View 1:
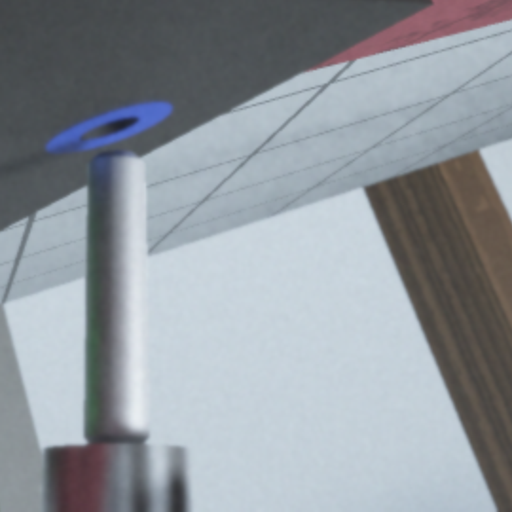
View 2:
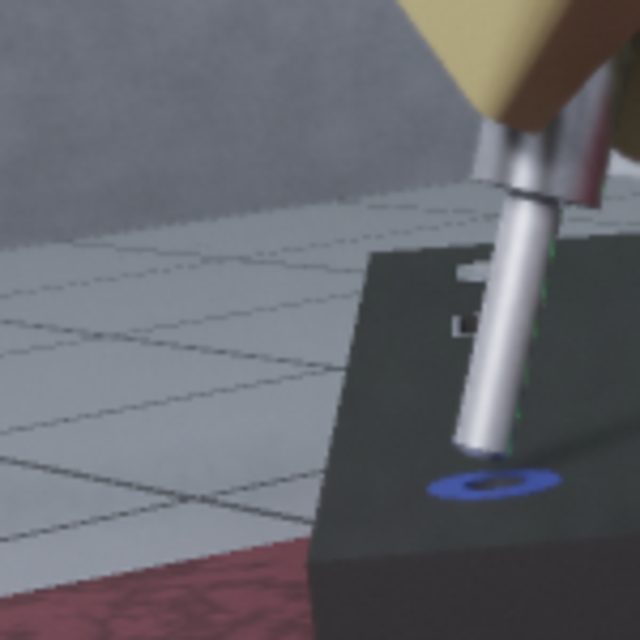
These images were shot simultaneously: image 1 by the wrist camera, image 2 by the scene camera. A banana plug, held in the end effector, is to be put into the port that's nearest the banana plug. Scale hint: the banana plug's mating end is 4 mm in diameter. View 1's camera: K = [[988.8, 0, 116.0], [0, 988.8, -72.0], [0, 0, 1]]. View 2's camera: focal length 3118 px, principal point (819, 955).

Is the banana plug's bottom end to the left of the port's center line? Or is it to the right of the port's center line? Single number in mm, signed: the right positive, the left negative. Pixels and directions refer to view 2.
-0.7
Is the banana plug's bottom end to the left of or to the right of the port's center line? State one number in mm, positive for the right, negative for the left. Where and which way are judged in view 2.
-0.7
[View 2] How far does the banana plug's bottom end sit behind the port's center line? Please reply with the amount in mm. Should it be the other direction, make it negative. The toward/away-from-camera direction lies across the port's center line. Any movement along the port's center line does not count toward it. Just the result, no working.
0.8
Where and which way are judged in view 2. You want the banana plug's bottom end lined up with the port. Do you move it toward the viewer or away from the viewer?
Toward
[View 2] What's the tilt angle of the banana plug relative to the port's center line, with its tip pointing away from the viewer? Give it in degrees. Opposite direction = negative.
-8
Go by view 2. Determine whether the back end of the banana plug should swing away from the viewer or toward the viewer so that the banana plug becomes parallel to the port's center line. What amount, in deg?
Toward, 8°
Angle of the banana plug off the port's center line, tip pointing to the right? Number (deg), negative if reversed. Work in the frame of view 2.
-18
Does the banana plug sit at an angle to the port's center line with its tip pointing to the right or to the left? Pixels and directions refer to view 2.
Left
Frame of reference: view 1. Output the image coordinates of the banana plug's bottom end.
(116, 156)
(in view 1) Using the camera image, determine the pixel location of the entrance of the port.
(109, 128)
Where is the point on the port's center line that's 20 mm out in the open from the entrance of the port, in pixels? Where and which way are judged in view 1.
(208, 437)
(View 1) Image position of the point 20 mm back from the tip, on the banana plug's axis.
(116, 487)
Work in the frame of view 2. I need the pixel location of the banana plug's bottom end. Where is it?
(481, 456)
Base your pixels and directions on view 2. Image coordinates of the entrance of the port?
(494, 484)
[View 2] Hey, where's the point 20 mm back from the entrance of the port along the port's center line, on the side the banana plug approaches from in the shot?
(465, 186)
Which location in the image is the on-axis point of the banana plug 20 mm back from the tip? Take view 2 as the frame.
(542, 164)
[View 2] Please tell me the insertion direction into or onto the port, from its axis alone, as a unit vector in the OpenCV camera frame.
[0.06, 0.94, 0.34]
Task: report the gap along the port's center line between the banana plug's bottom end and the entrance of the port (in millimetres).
1.8 mm
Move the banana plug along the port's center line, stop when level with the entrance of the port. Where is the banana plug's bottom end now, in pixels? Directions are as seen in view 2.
(483, 482)
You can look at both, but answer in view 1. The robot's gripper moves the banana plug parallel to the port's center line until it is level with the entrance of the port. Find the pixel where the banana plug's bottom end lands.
(108, 132)
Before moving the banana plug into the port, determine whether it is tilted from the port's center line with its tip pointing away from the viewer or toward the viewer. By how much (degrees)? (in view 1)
Away, 8°
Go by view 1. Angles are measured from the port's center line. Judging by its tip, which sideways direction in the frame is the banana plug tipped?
Right
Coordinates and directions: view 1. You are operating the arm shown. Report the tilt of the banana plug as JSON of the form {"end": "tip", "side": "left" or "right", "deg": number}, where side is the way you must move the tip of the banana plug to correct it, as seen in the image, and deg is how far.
{"end": "tip", "side": "left", "deg": 17}
